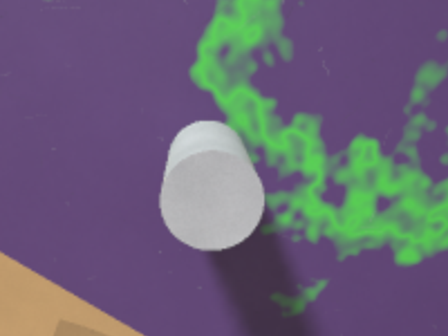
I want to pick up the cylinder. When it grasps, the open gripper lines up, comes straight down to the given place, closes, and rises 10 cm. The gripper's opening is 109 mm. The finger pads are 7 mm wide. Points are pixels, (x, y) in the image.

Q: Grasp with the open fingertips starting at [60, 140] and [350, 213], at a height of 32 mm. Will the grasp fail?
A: No.
